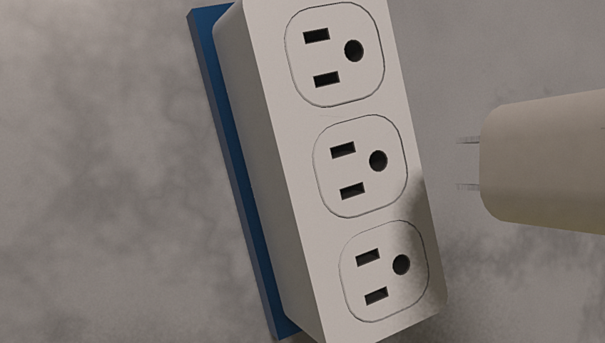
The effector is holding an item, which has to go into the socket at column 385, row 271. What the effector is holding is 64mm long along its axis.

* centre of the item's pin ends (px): (478, 163)
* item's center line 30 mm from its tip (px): (569, 163)
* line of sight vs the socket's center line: 34.8°
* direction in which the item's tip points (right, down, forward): [-0.36, -0.01, 0.93]
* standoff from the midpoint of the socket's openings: 22.6 mm
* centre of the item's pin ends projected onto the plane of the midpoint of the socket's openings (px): (428, 162)
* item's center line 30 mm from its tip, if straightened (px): (573, 166)
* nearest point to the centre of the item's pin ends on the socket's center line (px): (431, 289)
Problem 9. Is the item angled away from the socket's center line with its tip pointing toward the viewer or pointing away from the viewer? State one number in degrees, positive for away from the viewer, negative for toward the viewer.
2.3
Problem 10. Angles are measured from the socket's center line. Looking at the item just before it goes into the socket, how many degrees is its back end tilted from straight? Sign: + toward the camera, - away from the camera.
+2.3°
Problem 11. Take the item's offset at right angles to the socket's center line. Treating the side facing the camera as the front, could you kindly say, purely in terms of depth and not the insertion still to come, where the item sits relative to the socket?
Behind it
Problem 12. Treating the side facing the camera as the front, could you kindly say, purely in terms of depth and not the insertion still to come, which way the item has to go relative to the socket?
Toward the front
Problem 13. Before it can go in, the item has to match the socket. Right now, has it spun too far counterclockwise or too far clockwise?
clockwise
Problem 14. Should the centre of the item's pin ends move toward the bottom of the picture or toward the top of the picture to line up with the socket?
down
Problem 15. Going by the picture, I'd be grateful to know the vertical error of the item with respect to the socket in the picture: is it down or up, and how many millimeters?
Up, 36.3 mm
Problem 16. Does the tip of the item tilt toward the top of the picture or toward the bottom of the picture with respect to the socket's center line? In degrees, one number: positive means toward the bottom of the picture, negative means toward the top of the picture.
1.1
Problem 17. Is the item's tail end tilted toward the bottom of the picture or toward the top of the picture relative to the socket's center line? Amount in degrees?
up, 1.1°
